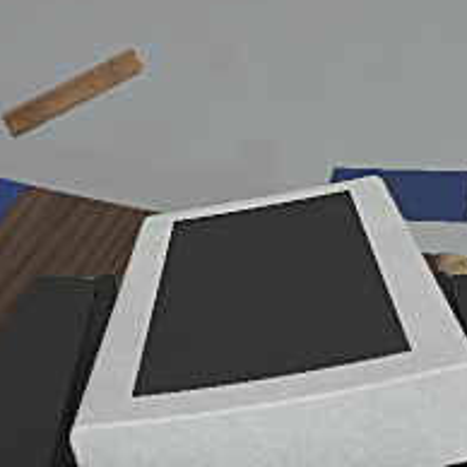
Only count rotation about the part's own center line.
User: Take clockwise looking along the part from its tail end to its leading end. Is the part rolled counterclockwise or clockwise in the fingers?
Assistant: counterclockwise

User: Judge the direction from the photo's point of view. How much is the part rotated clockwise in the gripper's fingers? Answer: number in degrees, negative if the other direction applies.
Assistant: -11
